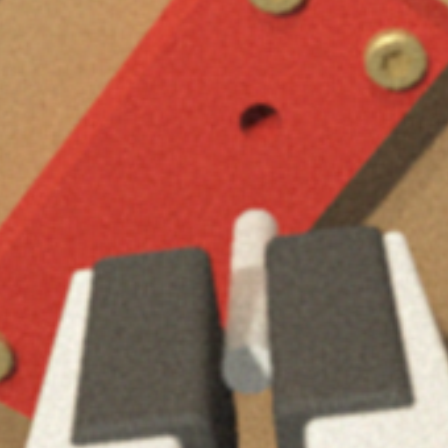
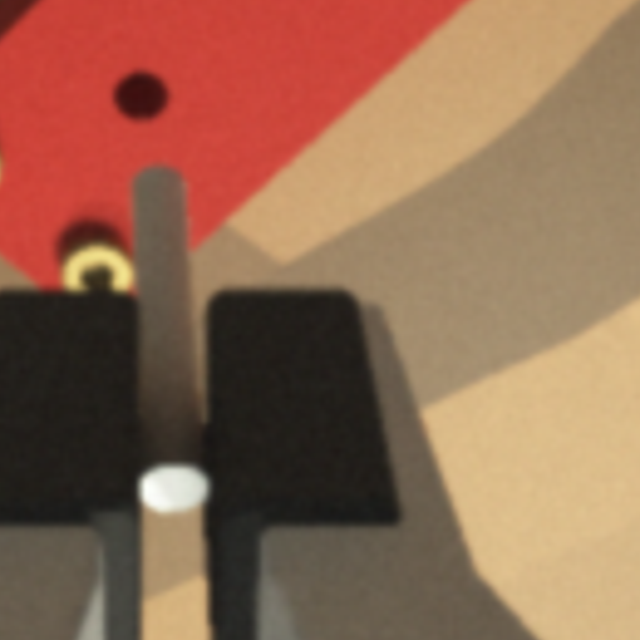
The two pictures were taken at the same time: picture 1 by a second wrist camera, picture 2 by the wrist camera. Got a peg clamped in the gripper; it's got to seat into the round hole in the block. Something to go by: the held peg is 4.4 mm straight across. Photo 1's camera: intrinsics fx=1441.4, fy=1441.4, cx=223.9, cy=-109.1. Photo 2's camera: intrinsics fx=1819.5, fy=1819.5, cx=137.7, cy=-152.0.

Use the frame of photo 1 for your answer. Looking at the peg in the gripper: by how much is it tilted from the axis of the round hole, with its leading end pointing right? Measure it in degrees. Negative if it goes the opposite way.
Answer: 2.2
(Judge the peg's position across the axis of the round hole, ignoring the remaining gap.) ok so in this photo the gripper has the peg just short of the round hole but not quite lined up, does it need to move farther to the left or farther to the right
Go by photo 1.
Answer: farther to the right
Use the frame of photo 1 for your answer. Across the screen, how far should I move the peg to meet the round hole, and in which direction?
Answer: 1.0 mm to the right
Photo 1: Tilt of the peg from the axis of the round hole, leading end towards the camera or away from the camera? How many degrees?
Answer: 11.4° away
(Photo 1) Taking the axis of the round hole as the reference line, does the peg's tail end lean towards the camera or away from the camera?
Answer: Towards
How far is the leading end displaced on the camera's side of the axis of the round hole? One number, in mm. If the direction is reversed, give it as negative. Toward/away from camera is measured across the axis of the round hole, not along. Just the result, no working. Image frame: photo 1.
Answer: -2.0
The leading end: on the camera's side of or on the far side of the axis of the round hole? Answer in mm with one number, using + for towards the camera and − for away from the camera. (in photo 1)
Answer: -2.0
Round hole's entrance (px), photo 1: [260, 122]
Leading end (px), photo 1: [256, 230]
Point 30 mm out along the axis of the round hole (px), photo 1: [269, 283]
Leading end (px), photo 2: [158, 185]
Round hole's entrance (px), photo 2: [141, 96]
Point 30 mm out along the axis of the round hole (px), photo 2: [144, 293]
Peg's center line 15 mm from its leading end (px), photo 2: [165, 329]
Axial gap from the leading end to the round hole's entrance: 18.3 mm
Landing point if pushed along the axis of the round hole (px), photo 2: [154, 76]
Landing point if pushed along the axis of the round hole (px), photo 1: [252, 138]
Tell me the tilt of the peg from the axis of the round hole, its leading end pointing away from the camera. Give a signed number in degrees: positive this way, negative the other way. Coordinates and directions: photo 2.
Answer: -11.6
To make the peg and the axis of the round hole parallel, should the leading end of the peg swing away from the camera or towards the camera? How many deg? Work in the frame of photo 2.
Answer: 11.6° away
